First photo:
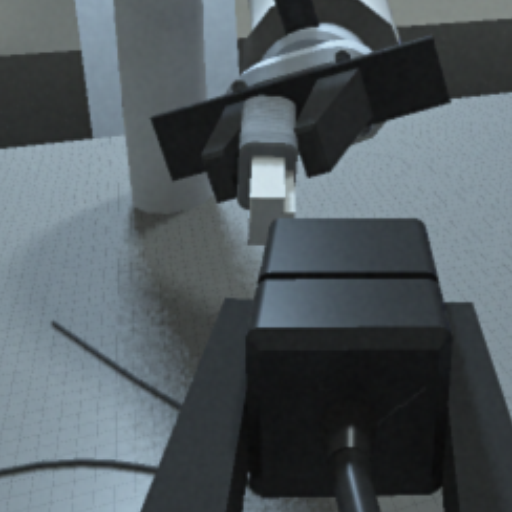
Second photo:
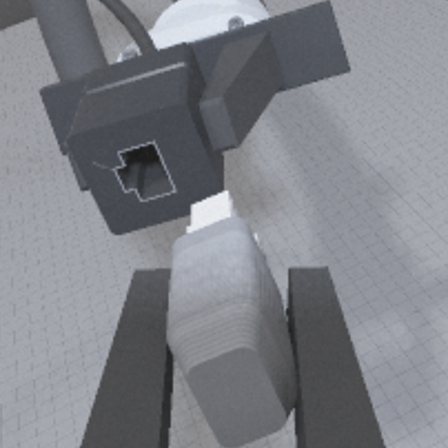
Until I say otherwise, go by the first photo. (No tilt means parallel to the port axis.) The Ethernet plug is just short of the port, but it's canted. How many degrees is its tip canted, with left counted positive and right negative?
-5.8°
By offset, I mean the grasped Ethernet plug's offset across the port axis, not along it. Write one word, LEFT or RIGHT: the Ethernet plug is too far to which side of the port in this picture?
LEFT
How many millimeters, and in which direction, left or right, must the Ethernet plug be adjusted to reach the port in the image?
16 mm, right
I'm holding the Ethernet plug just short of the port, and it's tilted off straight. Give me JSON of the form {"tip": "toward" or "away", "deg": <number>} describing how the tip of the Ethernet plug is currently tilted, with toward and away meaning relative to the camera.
{"tip": "away", "deg": 9.7}
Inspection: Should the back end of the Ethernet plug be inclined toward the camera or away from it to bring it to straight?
The back end should be inclined 9.7° away from the camera.
